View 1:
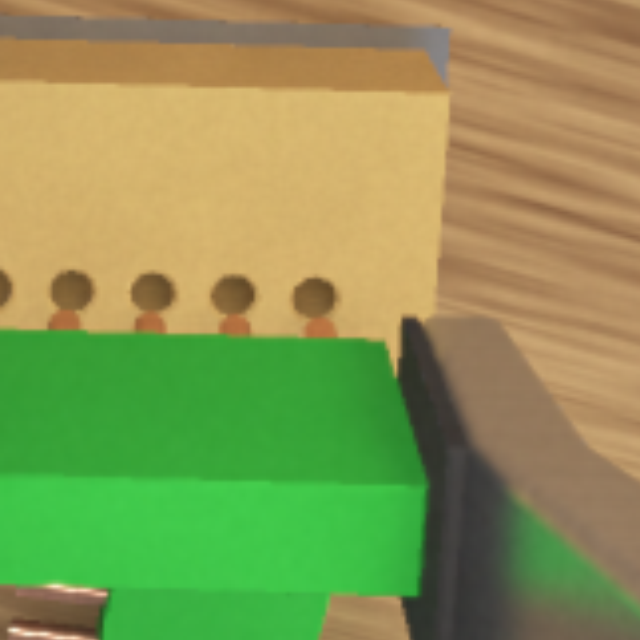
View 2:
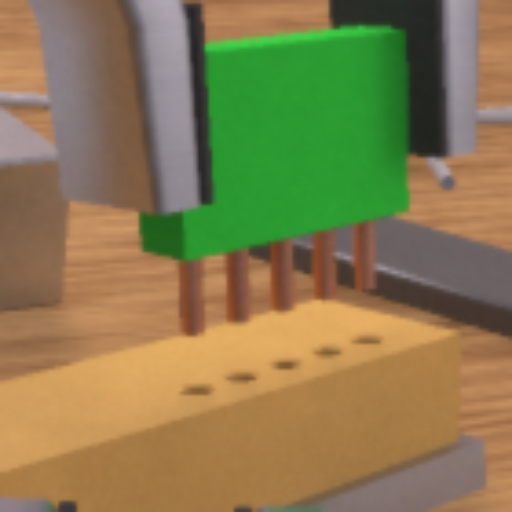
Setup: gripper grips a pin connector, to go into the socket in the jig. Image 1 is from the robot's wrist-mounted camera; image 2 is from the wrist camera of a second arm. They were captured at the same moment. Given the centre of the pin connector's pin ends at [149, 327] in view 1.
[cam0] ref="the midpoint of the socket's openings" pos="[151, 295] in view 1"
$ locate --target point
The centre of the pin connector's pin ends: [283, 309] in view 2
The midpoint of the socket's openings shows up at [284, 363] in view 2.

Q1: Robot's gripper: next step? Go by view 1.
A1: It's lined up and straight, so slide it straight in.
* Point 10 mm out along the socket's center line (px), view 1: [150, 337]
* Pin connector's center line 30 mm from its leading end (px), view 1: [144, 489]
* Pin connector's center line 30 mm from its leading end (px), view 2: [277, 89]
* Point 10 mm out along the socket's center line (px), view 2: [283, 292]
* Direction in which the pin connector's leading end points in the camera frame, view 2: [0.04, 0.97, 0.22]
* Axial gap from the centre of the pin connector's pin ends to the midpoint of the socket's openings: 7.7 mm
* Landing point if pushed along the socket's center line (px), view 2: [284, 363]
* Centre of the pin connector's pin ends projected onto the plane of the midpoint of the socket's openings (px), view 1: [151, 295]
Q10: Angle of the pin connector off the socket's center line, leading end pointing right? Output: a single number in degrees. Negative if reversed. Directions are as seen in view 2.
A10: 0
